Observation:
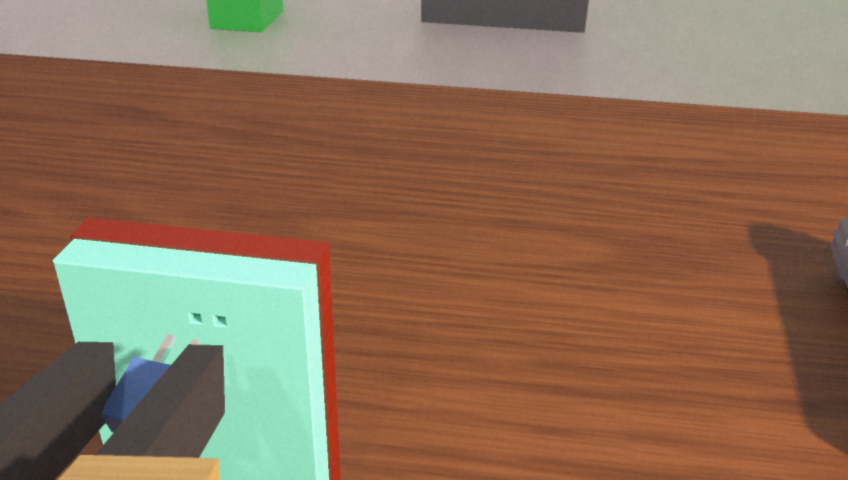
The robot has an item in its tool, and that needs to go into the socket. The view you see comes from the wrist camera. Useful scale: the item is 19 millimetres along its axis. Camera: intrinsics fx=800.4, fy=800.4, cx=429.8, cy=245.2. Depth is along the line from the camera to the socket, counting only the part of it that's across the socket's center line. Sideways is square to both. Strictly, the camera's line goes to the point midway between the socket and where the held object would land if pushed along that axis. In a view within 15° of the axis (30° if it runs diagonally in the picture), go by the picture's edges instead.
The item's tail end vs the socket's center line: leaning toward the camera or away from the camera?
Away

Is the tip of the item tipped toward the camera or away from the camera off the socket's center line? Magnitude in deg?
17 degrees toward

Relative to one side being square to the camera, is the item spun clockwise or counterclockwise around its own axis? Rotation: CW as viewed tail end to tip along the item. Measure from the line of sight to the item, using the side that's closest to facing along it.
Counterclockwise

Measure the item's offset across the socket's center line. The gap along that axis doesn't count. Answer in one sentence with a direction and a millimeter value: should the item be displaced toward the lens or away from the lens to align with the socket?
It should be displaced 2.4 mm away from the lens.

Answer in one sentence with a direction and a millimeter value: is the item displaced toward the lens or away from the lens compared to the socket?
It is displaced 2.4 mm toward the lens.

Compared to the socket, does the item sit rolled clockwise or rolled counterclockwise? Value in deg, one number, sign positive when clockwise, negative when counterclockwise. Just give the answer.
0

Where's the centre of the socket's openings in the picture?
(207, 320)

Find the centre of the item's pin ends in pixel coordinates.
(184, 339)

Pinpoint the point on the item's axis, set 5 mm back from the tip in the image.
(172, 361)

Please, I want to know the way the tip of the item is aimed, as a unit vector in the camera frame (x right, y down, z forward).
[0.24, -0.73, 0.64]

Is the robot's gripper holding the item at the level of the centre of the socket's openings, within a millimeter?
No

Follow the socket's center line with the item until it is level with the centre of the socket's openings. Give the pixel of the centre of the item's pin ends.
(204, 308)

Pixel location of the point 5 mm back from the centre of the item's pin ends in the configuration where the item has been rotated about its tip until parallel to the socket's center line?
(173, 356)
